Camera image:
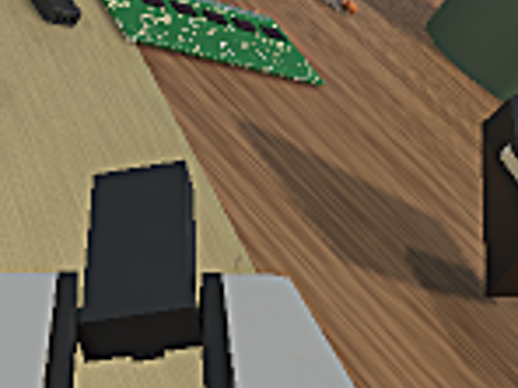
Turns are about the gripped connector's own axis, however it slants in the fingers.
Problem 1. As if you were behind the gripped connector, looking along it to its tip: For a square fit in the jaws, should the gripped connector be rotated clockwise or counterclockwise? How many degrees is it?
Clockwise, 13°

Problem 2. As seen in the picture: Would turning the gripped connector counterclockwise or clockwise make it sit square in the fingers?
Clockwise
